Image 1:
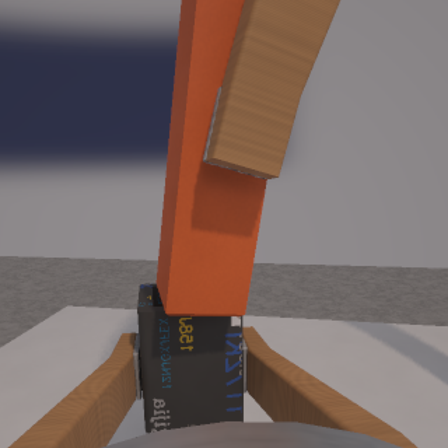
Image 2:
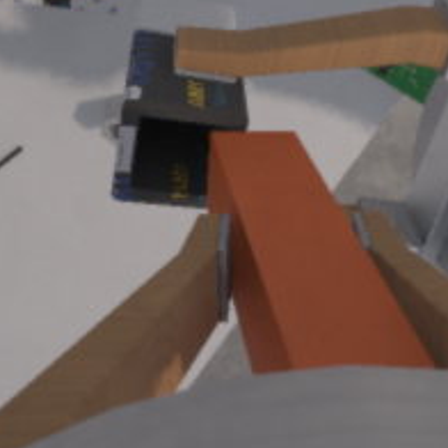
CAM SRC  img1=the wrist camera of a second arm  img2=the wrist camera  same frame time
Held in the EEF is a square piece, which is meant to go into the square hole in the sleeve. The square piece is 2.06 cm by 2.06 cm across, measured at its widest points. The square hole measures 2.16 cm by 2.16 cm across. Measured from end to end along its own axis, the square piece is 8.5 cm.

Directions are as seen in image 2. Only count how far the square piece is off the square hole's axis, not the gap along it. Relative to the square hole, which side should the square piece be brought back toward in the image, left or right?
Left

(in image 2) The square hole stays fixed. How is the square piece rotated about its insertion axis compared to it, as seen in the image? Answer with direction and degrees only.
counterclockwise 6 degrees

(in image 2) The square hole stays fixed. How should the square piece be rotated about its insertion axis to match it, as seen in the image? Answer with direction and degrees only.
clockwise 6 degrees

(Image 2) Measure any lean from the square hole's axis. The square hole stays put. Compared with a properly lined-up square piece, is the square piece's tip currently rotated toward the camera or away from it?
The tip is rotated 6° away from the camera.

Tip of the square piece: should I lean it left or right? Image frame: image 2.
Right.

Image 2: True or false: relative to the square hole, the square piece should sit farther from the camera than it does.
False

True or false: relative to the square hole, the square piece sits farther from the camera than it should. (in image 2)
True

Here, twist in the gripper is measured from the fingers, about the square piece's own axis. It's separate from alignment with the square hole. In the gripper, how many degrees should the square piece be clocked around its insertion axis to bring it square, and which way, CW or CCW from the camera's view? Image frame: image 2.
6° CCW
